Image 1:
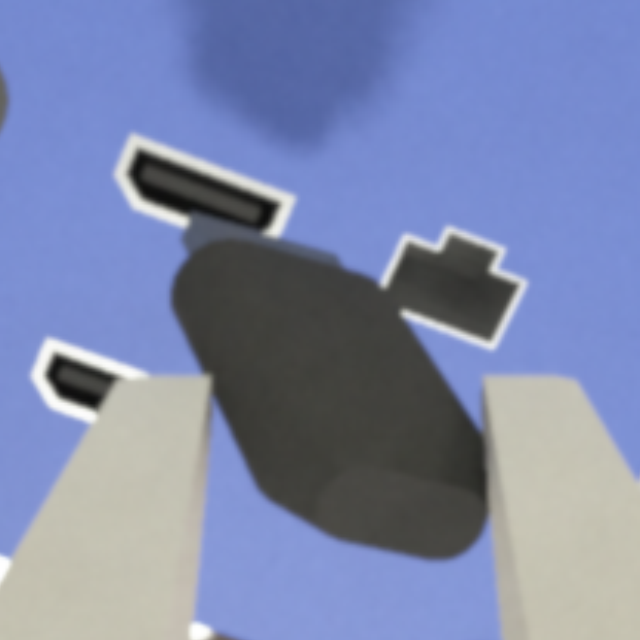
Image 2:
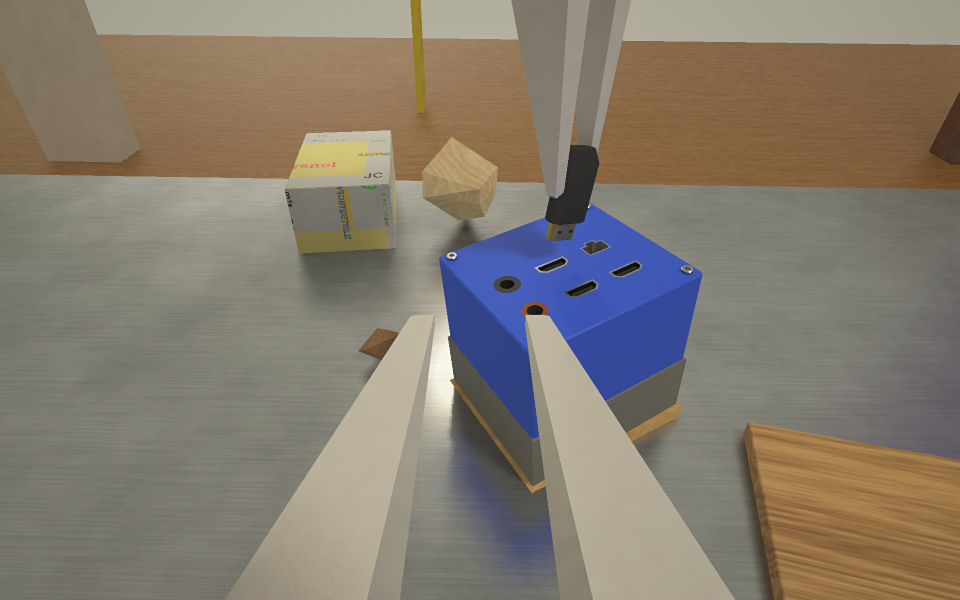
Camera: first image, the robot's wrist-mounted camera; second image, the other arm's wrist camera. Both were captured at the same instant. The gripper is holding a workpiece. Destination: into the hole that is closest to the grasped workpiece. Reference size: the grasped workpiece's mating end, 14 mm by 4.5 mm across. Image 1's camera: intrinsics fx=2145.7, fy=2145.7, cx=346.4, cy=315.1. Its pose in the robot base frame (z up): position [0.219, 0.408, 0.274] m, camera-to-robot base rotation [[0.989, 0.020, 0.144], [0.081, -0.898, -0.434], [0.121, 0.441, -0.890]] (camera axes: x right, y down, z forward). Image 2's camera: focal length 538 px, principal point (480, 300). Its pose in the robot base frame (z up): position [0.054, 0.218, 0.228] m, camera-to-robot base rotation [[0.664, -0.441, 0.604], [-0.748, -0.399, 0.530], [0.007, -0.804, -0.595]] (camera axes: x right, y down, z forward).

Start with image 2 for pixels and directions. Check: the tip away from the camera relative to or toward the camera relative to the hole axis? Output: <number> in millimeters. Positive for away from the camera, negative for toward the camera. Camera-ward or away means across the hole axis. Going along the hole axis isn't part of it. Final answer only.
4
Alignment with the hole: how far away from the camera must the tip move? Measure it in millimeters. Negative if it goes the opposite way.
-4
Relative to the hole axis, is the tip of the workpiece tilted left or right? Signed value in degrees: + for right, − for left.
-11
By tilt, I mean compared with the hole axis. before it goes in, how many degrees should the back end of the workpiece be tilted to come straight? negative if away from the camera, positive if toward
+10°
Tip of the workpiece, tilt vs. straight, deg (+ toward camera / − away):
10°
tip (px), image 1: (254, 254)
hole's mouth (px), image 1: (200, 197)
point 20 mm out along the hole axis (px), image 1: (194, 283)
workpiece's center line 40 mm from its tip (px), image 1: (396, 503)
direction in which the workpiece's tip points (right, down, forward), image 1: [-0.29, -0.46, 0.84]
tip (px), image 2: (560, 238)
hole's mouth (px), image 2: (553, 265)
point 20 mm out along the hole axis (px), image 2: (553, 228)
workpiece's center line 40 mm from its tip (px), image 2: (581, 151)
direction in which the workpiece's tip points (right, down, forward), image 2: [-0.15, 0.86, 0.50]
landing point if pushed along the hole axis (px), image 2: (559, 260)
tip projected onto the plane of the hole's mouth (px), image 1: (254, 203)
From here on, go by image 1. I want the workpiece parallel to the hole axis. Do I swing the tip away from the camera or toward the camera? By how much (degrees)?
away, 4°
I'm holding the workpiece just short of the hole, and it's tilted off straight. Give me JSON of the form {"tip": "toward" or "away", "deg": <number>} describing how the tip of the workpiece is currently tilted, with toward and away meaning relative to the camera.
{"tip": "toward", "deg": 4}
